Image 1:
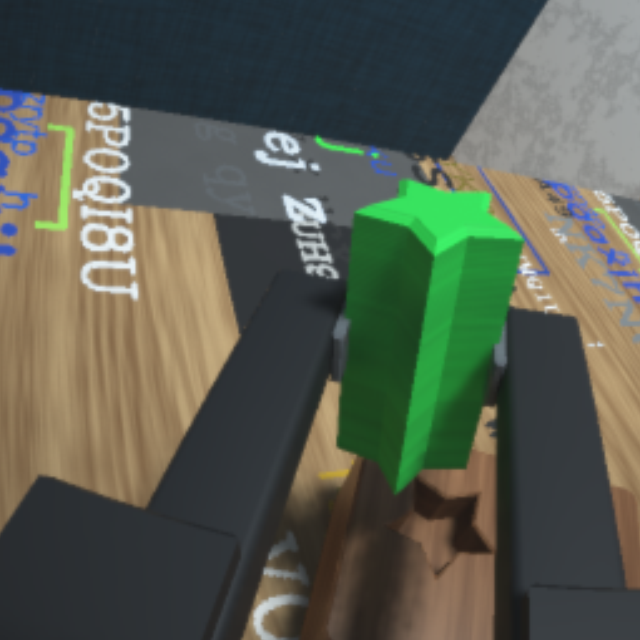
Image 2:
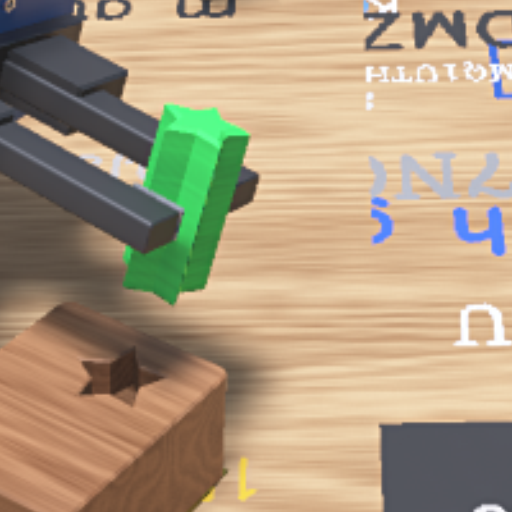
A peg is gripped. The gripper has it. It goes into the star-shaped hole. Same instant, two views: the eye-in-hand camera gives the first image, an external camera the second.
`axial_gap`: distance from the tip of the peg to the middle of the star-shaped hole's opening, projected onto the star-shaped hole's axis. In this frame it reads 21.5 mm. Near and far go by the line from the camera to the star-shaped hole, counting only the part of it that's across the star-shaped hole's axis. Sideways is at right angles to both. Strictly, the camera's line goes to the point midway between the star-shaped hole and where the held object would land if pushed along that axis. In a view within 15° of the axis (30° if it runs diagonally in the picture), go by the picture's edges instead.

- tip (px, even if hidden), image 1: [402, 448]
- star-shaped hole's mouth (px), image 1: [443, 524]
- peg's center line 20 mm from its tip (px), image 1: [416, 368]
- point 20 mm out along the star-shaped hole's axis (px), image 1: [479, 480]
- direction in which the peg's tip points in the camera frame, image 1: [-0.13, 0.88, 0.45]
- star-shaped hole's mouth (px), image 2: [118, 376]
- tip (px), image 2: [158, 283]
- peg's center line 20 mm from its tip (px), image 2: [176, 220]
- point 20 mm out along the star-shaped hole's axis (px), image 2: [117, 316]
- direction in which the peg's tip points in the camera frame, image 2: [-0.28, 0.86, 0.43]
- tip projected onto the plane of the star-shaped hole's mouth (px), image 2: [157, 347]
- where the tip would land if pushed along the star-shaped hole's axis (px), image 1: [372, 499]

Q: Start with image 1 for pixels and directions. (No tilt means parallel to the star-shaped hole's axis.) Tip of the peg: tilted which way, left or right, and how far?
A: 14° to the right

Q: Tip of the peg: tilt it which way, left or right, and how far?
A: 14° to the left

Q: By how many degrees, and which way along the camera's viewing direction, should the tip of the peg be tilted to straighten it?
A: 2° away from the camera

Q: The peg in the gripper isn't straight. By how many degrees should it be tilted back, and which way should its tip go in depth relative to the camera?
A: 2°, tip away from the camera

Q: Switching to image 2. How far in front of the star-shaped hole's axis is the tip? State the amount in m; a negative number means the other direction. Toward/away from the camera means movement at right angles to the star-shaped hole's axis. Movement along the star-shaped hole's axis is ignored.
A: -0.0124

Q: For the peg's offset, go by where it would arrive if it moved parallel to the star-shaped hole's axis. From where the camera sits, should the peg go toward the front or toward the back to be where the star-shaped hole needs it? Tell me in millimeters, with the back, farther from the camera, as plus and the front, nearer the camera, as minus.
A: -12.4 mm

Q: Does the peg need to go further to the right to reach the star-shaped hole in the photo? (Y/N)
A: N
